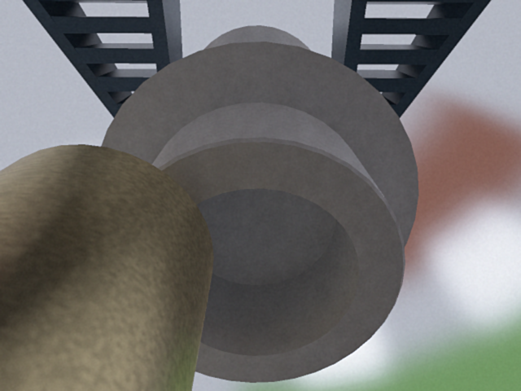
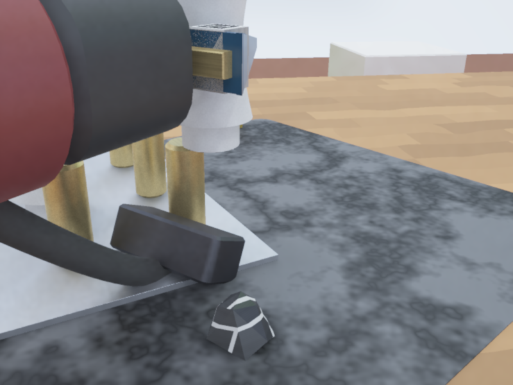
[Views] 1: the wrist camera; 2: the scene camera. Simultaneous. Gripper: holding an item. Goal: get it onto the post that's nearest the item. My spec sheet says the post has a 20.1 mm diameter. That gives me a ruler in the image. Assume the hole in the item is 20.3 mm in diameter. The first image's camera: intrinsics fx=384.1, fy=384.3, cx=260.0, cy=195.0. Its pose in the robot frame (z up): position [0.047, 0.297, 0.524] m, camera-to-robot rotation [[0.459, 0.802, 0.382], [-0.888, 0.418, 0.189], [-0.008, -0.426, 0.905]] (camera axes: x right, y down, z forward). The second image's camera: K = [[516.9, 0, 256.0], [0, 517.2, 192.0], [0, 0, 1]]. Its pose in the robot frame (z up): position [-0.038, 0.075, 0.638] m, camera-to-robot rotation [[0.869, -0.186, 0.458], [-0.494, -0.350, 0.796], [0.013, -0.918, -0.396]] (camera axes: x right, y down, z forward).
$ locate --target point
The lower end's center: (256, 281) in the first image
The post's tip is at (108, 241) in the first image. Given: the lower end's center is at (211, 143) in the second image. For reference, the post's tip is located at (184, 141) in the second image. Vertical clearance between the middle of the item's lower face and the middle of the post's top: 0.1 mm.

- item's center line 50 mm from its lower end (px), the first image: (257, 136)
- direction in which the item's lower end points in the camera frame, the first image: [0.01, 0.43, -0.90]
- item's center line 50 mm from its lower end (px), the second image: (208, 43)
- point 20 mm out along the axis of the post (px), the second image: (182, 103)
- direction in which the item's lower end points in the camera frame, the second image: [-0.01, 0.92, 0.40]
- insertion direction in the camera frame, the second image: [-0.01, 0.92, 0.40]
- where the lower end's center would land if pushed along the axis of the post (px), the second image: (211, 143)
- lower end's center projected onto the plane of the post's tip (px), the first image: (256, 282)
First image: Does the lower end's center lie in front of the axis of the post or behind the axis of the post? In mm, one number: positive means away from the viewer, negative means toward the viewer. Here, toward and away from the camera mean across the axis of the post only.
0.3
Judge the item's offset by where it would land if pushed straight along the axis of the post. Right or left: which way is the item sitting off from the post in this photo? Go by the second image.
right
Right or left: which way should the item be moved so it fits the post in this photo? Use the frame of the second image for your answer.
left
